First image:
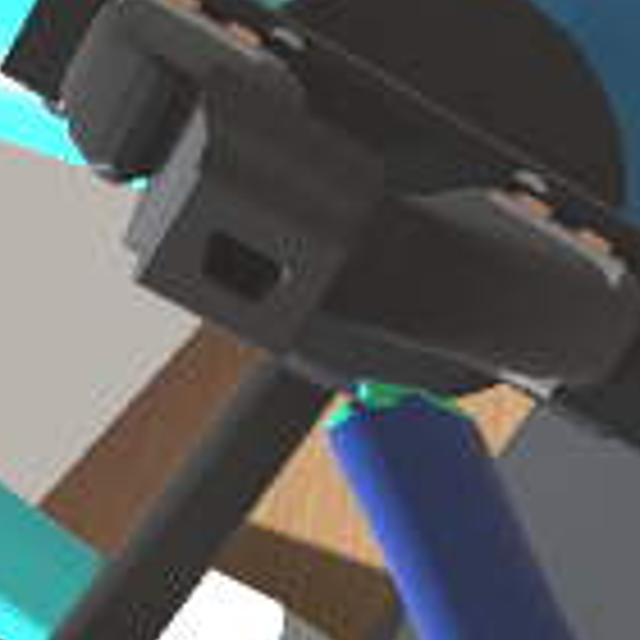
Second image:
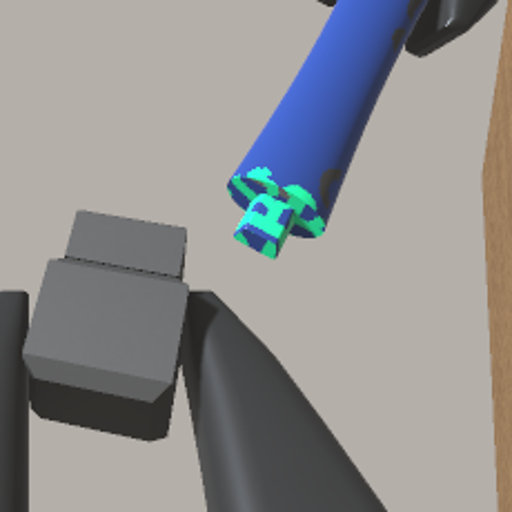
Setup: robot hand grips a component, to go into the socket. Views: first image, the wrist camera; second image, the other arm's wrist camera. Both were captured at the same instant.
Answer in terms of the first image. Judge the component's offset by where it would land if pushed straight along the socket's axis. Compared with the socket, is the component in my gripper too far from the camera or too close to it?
It's too far from the camera.
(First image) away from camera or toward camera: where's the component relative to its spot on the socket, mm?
away from camera, 9.0 mm
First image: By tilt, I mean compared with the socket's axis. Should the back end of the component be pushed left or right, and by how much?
Left, 16°
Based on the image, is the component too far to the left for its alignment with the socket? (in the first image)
No
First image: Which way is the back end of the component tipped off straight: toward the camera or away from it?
The back end is tipped away from the camera.
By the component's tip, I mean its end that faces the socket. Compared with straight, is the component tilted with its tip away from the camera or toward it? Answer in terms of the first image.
It's tilted with its tip toward the camera.
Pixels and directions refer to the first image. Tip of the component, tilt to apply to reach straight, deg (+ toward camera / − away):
-2°
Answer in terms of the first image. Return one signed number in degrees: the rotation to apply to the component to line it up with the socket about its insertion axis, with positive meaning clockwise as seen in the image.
11
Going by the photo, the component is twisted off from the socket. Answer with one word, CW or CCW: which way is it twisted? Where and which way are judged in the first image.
CCW
